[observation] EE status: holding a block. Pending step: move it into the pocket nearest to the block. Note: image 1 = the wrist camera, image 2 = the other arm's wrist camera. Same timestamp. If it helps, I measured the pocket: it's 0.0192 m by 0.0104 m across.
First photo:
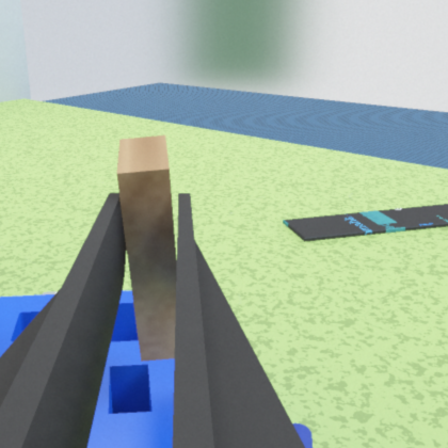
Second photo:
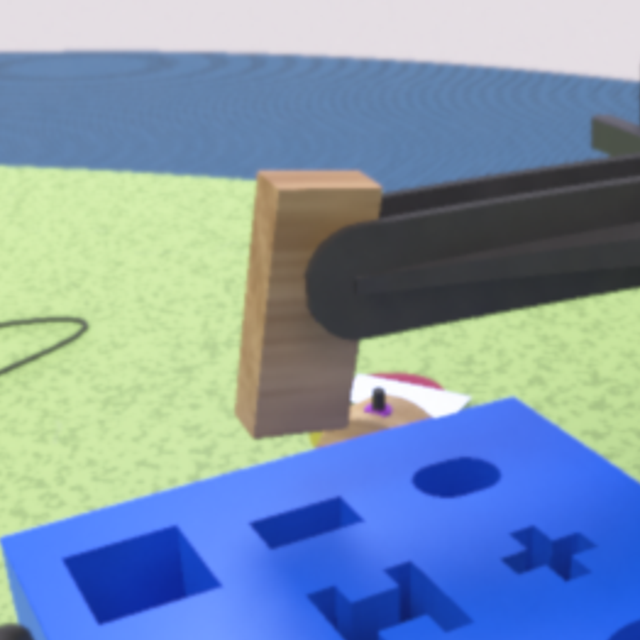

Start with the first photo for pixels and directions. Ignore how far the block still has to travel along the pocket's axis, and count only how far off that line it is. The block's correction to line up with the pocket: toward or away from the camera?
Away
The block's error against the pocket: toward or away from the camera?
Toward
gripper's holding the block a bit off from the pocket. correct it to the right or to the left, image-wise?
to the left
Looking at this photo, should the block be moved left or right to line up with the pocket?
It should be moved left.
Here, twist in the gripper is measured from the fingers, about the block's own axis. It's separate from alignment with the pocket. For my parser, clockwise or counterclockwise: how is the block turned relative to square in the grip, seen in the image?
counterclockwise
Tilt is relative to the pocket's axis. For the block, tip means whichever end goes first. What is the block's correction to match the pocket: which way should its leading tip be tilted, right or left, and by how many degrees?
Left, 4 degrees
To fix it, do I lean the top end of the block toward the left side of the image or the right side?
Right side
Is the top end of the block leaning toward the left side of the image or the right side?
Left side
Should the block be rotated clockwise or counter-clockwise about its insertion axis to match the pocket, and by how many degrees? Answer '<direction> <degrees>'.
counter-clockwise 3
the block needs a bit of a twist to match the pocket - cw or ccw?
ccw
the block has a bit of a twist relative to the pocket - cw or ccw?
cw
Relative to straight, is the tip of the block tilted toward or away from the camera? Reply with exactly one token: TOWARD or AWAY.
AWAY
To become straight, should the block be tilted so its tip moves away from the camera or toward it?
It should be tilted so its tip moves toward the camera.
